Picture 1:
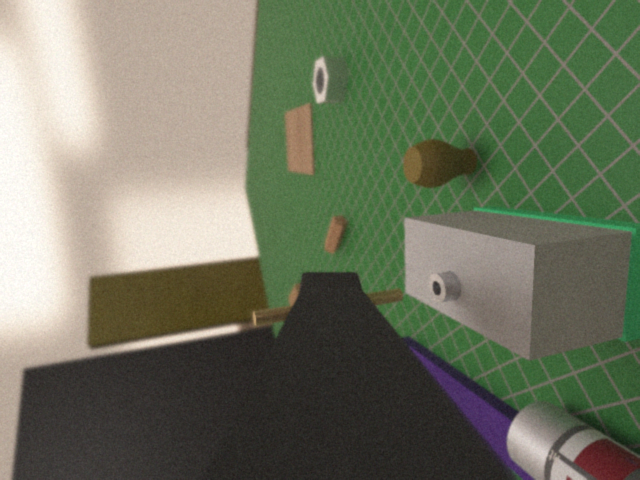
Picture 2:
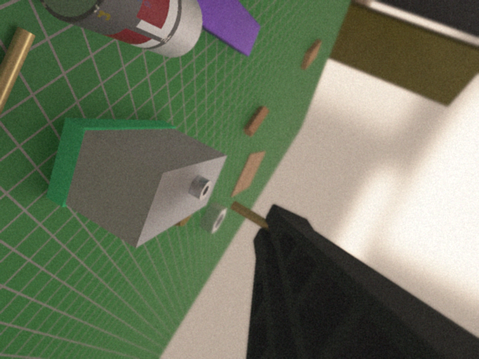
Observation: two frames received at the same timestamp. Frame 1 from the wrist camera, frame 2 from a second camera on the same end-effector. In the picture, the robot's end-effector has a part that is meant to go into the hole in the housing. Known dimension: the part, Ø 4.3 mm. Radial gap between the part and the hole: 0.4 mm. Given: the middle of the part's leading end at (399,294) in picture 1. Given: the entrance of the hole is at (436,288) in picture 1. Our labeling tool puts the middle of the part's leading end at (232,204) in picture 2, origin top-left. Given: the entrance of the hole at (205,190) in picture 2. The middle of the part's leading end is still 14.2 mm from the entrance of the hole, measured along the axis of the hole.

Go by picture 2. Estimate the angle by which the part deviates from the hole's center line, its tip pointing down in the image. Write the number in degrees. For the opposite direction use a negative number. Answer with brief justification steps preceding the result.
Tip at (232,204)
10 mm back along its center line: (251,216)
If it were straight, that would be at (252,215)
The difference has a component of 0.9 px down in the image
At about 2.26 px/mm, that's 0.9 / 2.26 = 0.4 mm
Its back end leans asin(0.4 / 10) = 2° that way, so its tip points up in the image
Answer: -2
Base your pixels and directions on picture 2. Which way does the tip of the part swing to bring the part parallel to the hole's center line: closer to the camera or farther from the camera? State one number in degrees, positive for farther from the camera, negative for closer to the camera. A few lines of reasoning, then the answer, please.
If it were straight, the part would be seen about 80° from end-on
It's seen about 77° from end-on
Its back end leans 80 - 77 = 3° closer to the camera, so its tip points farther from the camera
Answer: -3
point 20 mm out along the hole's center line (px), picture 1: (383,297)
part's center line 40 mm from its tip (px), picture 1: (283,314)
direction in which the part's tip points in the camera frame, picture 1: [0.93, -0.09, 0.36]
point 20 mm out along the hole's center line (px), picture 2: (243,211)
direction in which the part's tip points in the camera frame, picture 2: [-0.84, -0.48, 0.24]
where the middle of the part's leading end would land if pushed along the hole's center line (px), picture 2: (206,190)
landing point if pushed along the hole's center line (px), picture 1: (436,288)
